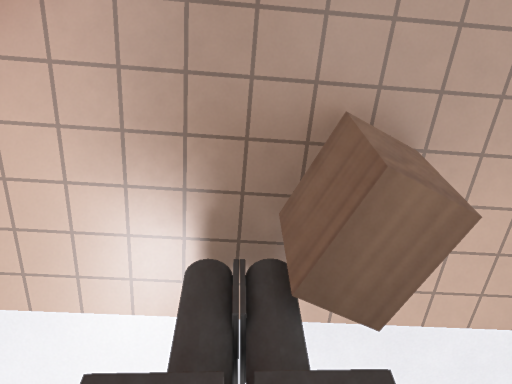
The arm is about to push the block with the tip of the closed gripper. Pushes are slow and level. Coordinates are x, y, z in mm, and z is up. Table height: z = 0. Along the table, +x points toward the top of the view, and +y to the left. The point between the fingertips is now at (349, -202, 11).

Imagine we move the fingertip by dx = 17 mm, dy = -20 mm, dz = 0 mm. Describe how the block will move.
It slides along with almost no turn.

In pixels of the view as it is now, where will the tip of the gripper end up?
(323, 238)
